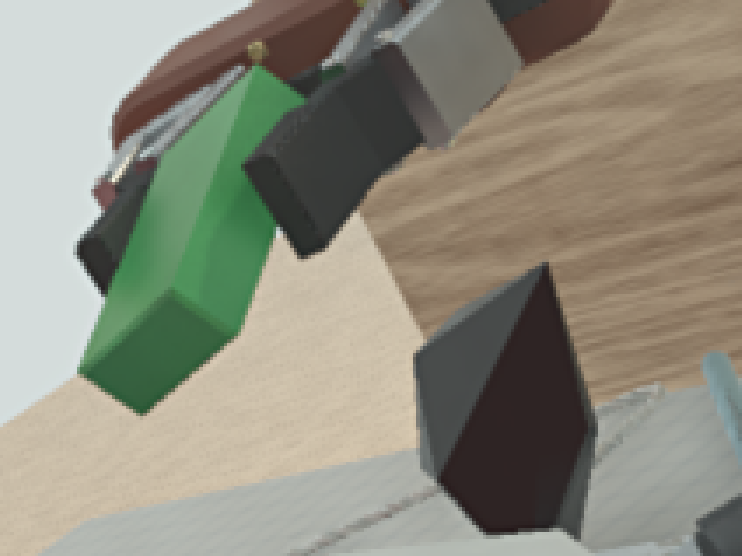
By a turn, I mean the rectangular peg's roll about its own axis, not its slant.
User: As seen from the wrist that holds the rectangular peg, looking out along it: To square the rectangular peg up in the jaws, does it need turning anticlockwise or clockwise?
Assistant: anticlockwise
